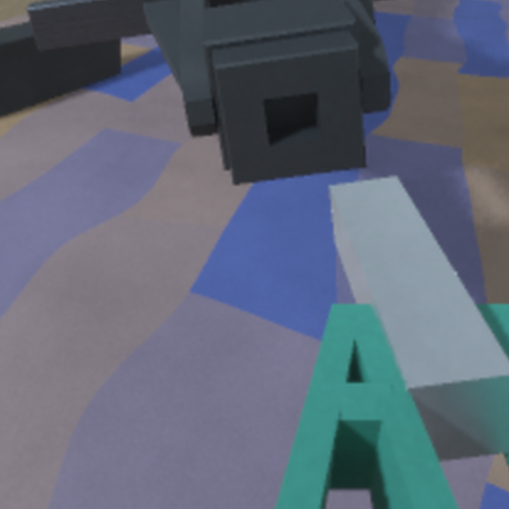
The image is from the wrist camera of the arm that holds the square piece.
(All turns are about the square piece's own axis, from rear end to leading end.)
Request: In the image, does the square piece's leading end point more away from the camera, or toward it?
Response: away

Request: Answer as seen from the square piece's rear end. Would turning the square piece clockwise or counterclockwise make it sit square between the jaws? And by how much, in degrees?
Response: 9 degrees clockwise

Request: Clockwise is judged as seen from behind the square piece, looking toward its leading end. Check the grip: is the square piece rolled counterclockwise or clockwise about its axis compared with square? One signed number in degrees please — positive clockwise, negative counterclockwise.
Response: -9
